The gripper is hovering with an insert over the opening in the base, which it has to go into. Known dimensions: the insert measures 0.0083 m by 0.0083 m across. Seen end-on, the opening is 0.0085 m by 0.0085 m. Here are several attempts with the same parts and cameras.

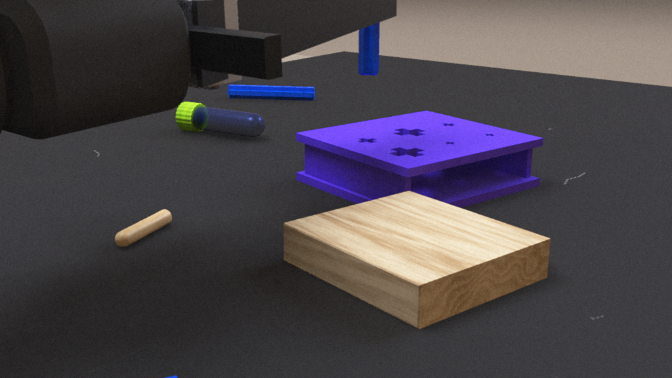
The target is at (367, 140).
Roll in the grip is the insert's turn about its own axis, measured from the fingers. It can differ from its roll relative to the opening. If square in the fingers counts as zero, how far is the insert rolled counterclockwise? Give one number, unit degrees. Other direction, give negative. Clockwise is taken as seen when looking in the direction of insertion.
-11
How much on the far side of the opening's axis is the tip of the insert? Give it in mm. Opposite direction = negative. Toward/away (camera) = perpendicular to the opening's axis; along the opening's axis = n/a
0
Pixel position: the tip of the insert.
(368, 74)
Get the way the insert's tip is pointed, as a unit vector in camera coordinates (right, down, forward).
[-0.01, 0.95, 0.30]
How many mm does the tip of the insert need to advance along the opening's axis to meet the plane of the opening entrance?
27 mm

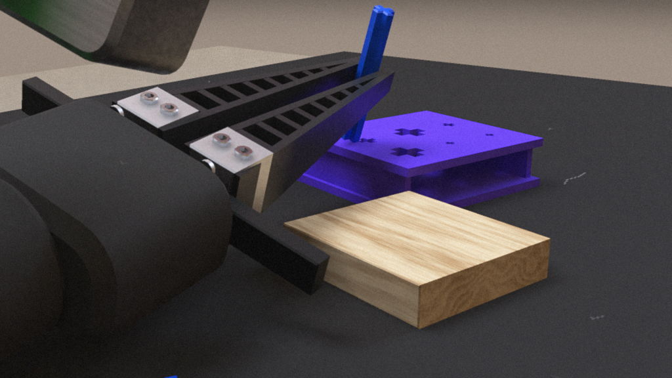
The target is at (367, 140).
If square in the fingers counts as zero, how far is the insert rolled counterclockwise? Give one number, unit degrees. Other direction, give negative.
-22
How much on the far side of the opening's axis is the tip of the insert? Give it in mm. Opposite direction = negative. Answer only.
-5
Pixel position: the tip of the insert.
(349, 138)
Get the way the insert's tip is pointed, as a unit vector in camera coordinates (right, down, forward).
[-0.22, 0.82, 0.54]
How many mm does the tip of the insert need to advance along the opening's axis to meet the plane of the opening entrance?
2 mm

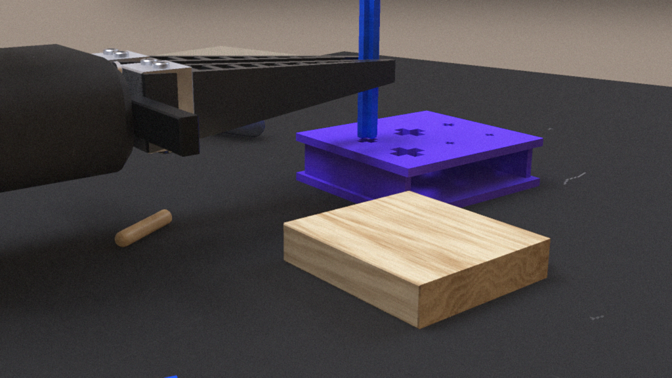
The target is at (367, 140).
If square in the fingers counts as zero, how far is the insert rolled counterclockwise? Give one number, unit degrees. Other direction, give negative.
0
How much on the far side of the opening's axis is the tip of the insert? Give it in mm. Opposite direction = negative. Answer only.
0
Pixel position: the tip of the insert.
(367, 136)
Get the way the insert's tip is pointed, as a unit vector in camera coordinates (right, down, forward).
[-0.01, 0.95, 0.30]
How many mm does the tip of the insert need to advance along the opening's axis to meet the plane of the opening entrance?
1 mm

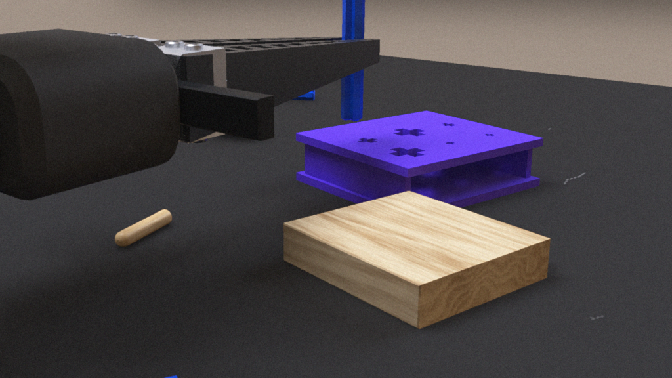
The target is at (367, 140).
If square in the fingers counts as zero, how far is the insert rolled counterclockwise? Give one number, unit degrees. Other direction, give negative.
-26
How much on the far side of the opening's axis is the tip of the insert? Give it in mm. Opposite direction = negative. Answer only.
-5
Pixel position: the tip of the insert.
(351, 119)
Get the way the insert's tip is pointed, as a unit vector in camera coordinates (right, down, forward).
[-0.01, 0.95, 0.30]
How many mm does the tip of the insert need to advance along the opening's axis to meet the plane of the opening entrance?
10 mm

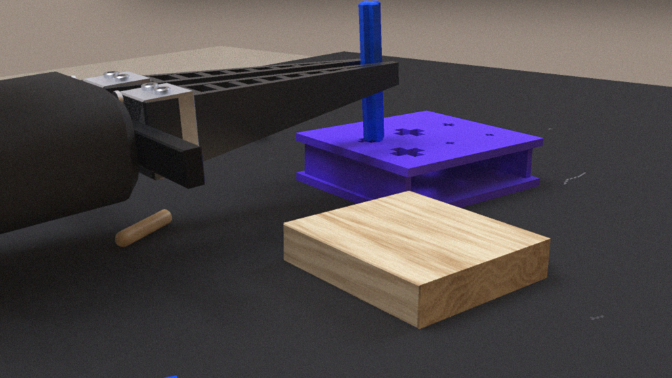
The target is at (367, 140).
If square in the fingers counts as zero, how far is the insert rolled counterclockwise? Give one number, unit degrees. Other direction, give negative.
-6
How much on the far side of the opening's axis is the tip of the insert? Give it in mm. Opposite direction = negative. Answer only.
-1
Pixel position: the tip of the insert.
(373, 139)
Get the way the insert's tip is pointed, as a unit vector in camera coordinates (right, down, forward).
[0.05, 0.93, 0.37]
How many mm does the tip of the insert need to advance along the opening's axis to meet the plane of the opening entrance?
1 mm

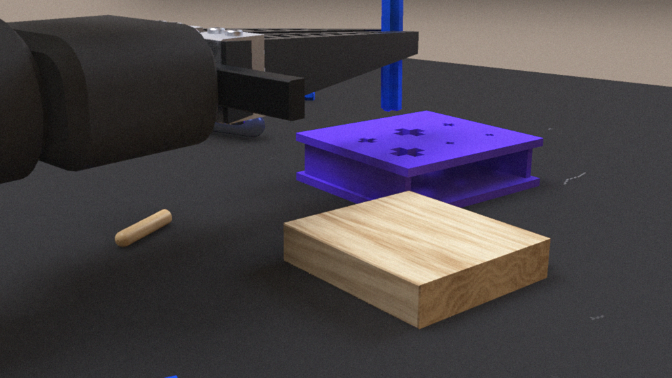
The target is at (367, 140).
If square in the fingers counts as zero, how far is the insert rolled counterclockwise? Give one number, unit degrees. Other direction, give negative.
7
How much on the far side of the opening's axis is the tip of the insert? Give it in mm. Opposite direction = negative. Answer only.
7
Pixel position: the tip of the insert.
(391, 109)
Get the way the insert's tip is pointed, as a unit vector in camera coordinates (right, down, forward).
[0.01, 0.94, 0.33]
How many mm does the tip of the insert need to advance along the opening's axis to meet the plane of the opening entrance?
12 mm

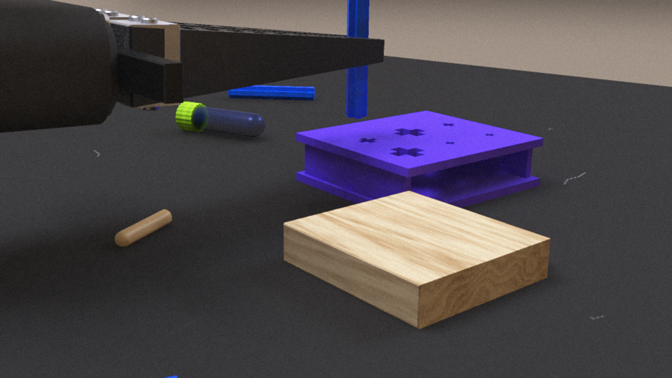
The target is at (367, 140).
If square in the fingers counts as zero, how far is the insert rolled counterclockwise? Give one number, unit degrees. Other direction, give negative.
-25
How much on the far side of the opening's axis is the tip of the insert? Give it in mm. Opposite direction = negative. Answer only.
5
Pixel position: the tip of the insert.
(356, 116)
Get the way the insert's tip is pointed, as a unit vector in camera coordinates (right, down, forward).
[-0.01, 0.93, 0.36]
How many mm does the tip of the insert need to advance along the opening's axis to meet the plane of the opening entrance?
9 mm

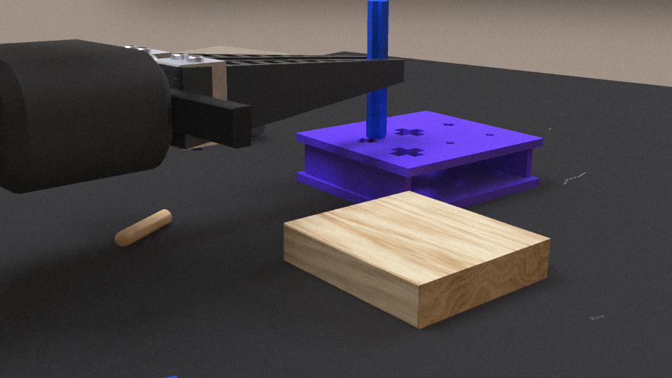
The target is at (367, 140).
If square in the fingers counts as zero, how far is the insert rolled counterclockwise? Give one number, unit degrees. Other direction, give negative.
-8
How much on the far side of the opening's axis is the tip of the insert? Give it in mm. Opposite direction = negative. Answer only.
1
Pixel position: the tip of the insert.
(376, 137)
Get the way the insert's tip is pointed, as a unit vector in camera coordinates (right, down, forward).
[0.00, 0.94, 0.34]
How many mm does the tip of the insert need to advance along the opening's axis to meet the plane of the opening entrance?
1 mm
